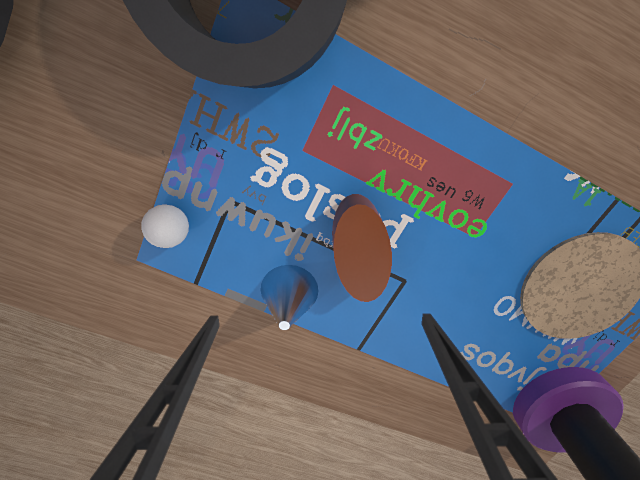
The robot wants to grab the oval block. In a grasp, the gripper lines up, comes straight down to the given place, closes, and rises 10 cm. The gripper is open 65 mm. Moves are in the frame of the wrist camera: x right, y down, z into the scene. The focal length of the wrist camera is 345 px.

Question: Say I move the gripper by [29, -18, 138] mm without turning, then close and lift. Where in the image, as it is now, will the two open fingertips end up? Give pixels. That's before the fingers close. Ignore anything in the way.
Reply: [315, 251] and [405, 250]

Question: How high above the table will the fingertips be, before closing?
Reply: 20 mm

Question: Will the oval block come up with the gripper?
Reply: Yes

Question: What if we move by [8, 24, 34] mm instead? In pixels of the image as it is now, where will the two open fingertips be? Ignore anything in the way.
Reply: [262, 359] and [418, 357]

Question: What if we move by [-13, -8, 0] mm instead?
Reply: [179, 295] and [382, 293]

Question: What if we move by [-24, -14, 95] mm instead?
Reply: [225, 259] and [334, 258]

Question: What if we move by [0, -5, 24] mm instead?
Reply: [236, 294] and [403, 292]
